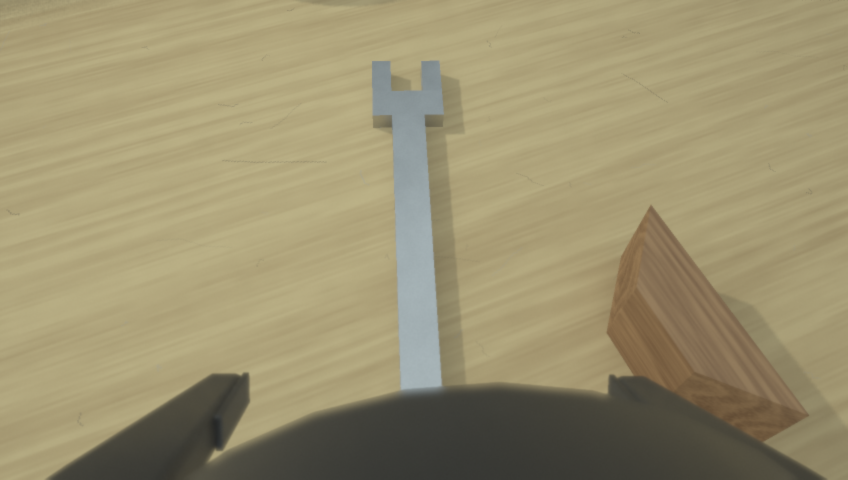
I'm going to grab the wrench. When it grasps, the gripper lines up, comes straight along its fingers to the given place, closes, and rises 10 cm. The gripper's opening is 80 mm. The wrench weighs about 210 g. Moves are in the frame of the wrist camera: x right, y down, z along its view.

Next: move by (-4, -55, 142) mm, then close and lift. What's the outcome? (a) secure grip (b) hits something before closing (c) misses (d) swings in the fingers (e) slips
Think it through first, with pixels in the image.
Open fingertips: (323, 188) and (509, 191)
Their height above the table: 9 mm
Way in: clear.
The fingers overlap it by 3 mm from their tips.
Width at the pads: 14 mm
Once gripped, the pads press on it head-on.
Weight: about 210 g
Center of mass: (412, 204)
The pads can hold that.
Answer: a

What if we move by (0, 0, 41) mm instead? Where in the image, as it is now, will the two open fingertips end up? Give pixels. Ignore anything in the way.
(286, 355) and (569, 357)

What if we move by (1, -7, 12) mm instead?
(266, 348) and (597, 351)

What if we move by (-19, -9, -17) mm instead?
(133, 359) and (536, 362)
